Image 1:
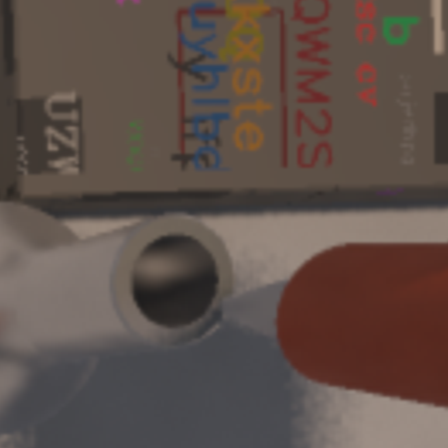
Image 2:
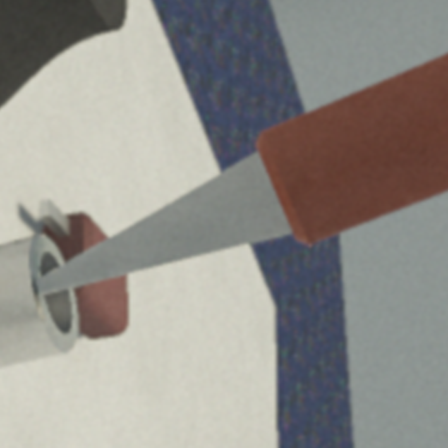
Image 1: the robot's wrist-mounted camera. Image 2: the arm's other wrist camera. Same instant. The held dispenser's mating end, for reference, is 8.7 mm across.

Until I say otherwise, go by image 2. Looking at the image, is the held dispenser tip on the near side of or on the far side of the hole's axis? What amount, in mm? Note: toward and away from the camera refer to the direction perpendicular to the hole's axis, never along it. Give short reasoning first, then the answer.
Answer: Image 2: tip at (39,287), hole at (56,292)
Image 1: tip at (228,305), hole at (174,281)
Let g be the gap along the axis, d the offset away from image 2's camera, and s the offset downward in image 2
s ≈ -1.0 mm
In image 2 it looks -1.6 mm out along the axis: 0.95 g + 0.3 d = -1.6
In image 1 it looks 4.8 mm out along the axis: 0.45 g - 0.81 d + 0.38 s = 4.8
Solving: g = 0.3 mm, d = -6.2 mm
So: near side, 6.2 mm
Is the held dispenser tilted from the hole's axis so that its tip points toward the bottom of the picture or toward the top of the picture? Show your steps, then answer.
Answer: Tip at (39,287)
30 mm back along its center line: (320,173)
If it were straight, that would be at (334,214)
The difference has a component of 43.5 px toward the top of the picture
At about 10.46 px/mm, that's 43.5 / 10.46 = 4.2 mm
Its back end leans asin(4.2 / 30) = 8° that way, so its tip points toward the bottom of the picture
So: down
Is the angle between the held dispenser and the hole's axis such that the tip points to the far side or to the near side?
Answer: near side
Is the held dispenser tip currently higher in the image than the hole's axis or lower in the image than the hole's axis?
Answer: higher
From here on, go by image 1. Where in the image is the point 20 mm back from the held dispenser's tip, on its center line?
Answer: (313,312)
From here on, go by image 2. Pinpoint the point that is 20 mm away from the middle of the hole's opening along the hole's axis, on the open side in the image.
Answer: (237,248)
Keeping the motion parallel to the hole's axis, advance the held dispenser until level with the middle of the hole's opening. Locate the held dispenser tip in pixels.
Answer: (37,287)
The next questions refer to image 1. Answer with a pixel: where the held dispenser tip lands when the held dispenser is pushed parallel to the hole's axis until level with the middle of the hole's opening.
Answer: (226,305)
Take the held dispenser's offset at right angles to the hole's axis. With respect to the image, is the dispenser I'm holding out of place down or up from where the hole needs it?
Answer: down
